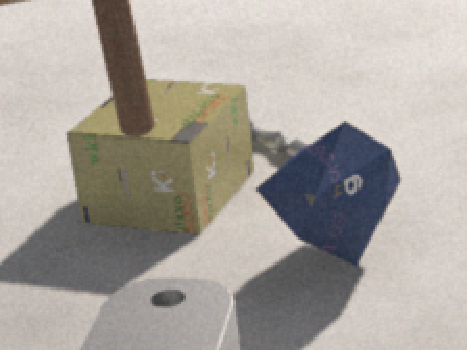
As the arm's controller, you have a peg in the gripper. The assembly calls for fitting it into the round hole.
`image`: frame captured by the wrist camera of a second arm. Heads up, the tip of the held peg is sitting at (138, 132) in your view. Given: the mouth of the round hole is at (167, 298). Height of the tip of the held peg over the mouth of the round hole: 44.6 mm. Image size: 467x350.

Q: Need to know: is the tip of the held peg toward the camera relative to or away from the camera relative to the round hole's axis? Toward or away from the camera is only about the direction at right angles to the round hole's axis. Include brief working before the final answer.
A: Leading end at (138, 132), round hole at (167, 298)
Gap along the axis ≈ 44.6 mm
Pushed straight in, it lands at (164, 305)
Its miss has a component of 6.7 px toward the camera
Scale that way ≈ 2.09 px/mm
Offset = 6.7 / 2.09 = 3.2 mm
Answer: toward
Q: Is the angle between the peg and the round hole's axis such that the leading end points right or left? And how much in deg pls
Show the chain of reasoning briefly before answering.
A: Leading end at (138, 132)
20 mm back along its center line: (120, 45)
If it were straight, that would be at (125, 44)
The difference has a component of 5.3 px left
At about 4.77 px/mm, that's 5.3 / 4.77 = 1.1 mm
Its upper end leans asin(1.1 / 20) = 3° that way, so its leading end points right
Answer: right, 3°
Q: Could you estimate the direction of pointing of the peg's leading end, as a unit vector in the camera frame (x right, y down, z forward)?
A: [0.12, 0.85, 0.51]
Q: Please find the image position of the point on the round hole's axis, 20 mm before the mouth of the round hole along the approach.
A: (156, 224)
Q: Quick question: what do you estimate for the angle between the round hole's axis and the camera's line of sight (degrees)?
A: 60°
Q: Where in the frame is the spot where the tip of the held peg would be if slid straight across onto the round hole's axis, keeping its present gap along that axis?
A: (142, 126)
